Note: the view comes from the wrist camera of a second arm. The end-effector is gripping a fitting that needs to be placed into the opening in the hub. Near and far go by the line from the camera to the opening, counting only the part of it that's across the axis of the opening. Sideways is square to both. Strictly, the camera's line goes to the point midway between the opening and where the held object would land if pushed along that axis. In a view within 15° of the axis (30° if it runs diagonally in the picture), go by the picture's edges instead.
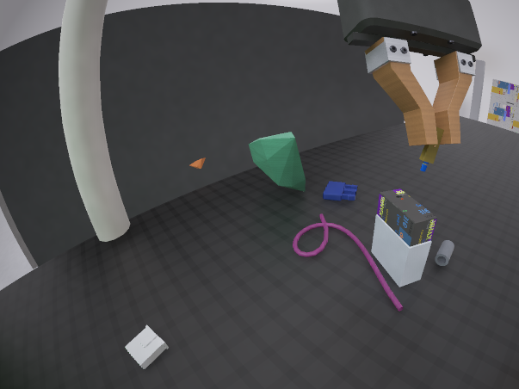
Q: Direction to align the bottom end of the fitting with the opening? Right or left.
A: Left
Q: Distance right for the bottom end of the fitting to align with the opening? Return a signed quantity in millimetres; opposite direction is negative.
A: -14.8
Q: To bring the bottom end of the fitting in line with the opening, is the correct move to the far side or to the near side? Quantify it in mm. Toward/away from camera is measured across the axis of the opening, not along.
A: 7.8 mm to the far side
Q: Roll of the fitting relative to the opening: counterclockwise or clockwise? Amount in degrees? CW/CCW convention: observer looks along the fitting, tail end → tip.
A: Can't tell exactly from this view: probably between 33 deg clockwise and 35 deg counterclockwise. A closer look or another angle would help.
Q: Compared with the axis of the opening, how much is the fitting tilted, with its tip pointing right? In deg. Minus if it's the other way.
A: -12
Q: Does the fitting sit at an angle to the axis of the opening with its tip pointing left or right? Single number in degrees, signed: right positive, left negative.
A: -12
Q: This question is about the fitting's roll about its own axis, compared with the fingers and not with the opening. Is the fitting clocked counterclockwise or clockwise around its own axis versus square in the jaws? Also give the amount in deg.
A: Can't tell exactly from this view: probably between 36 deg clockwise and 32 deg counterclockwise. I'd look again from closer, or from another side.
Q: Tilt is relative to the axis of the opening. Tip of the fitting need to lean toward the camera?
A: No
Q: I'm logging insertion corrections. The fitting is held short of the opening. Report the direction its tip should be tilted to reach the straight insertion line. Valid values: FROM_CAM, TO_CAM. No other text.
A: FROM_CAM
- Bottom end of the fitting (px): (422, 170)
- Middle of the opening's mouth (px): (399, 196)
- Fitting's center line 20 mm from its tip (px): (432, 145)
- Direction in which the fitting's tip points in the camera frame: [-0.25, 0.85, 0.46]
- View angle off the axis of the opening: 64 deg
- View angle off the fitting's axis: 81 deg
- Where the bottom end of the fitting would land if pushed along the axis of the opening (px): (416, 204)
